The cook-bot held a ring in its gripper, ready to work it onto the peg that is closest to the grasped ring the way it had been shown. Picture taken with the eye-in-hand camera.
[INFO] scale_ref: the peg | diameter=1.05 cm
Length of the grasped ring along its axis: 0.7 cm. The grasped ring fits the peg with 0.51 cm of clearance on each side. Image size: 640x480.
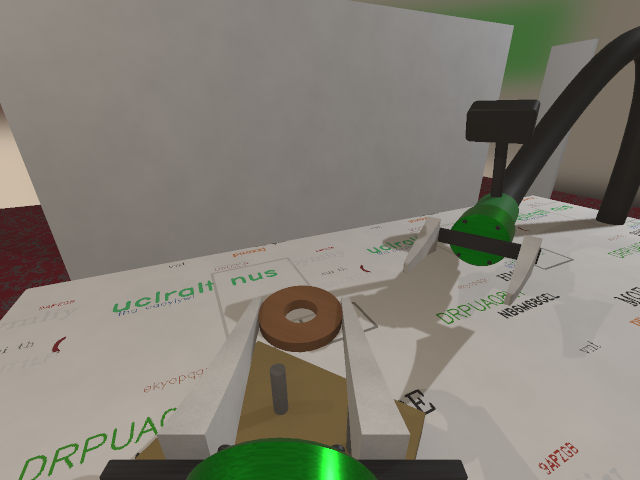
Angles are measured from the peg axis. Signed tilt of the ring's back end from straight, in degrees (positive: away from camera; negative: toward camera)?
-5°
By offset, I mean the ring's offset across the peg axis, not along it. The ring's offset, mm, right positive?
17 mm
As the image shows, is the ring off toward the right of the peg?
Yes
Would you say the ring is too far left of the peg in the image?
No
